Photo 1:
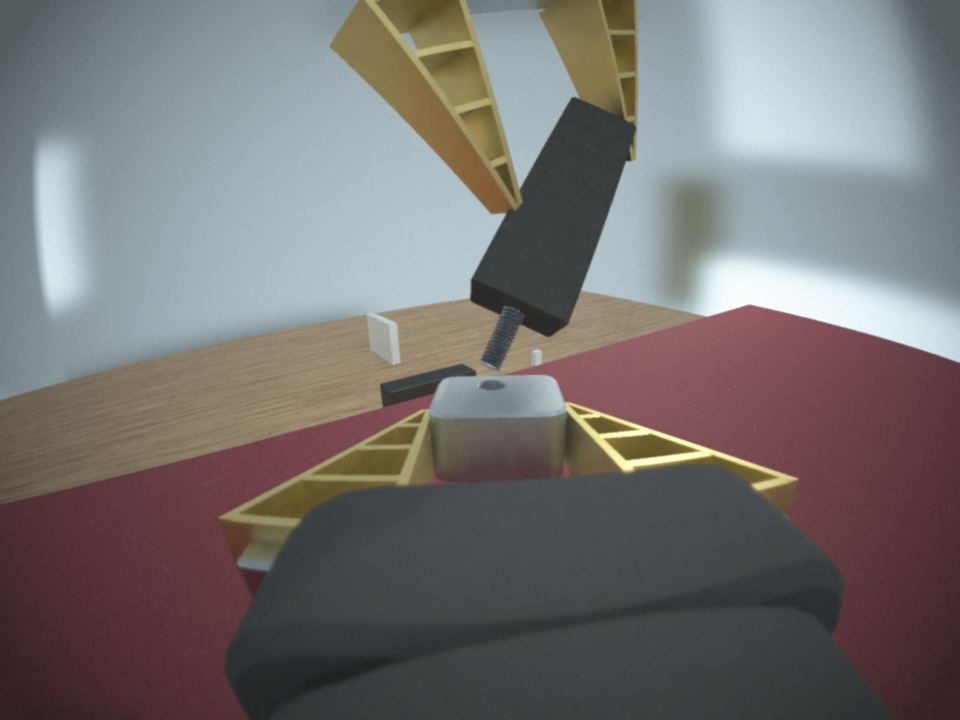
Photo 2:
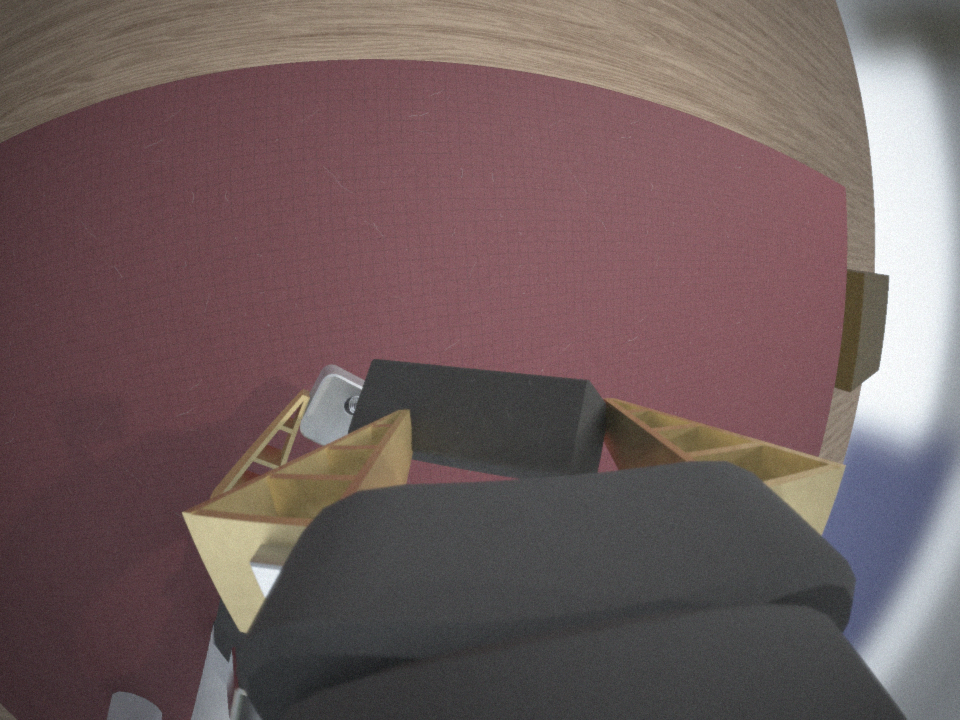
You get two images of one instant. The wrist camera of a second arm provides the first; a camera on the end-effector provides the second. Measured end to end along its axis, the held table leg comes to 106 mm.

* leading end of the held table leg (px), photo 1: [488, 367]
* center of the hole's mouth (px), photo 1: [492, 384]
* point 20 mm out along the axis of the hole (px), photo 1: [490, 325]
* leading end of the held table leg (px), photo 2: [355, 404]
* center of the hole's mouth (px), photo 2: [353, 406]
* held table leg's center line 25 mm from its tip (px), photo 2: [394, 411]
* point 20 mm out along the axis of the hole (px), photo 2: [358, 420]
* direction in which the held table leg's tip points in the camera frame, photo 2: [-0.83, -0.04, 0.56]
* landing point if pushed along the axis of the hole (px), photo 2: [354, 401]
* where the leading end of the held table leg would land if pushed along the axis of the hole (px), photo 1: [489, 382]

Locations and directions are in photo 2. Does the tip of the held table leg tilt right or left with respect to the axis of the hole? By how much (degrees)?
34 degrees left

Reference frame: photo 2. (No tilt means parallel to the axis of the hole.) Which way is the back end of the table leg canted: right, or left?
It's canted right.

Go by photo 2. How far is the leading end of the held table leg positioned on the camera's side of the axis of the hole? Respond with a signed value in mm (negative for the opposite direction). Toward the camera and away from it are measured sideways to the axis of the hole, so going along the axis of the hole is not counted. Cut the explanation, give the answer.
2.3
